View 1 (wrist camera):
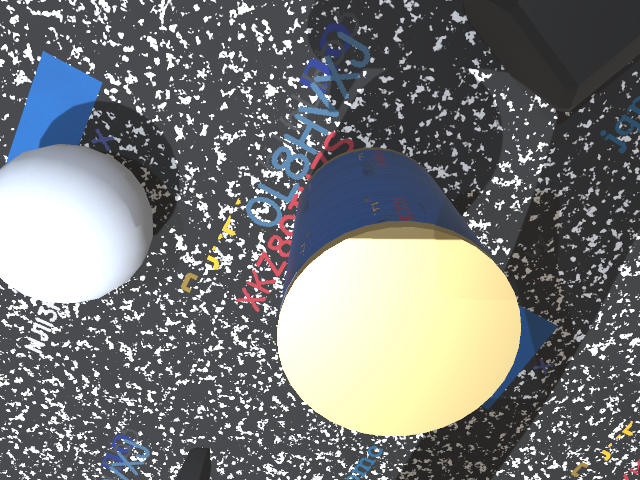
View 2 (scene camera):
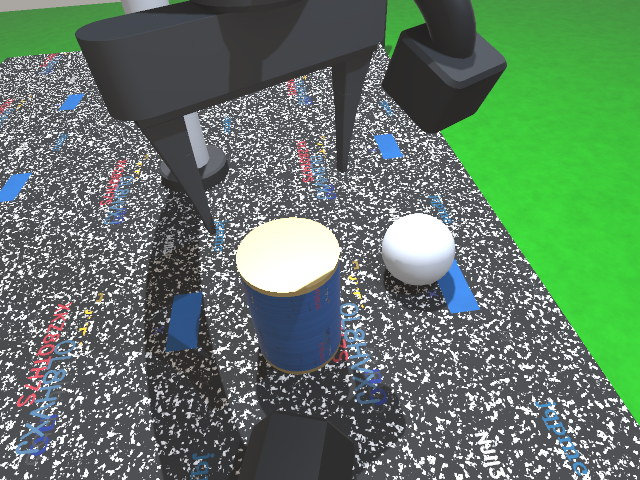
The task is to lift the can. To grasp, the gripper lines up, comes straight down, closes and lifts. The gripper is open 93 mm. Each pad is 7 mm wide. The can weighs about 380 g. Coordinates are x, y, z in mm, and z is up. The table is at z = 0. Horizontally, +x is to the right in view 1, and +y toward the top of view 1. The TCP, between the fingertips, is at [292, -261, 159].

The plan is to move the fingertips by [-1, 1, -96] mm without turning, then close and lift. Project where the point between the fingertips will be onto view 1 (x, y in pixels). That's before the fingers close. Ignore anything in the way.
[379, 269]

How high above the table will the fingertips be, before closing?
63 mm

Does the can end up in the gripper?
Yes
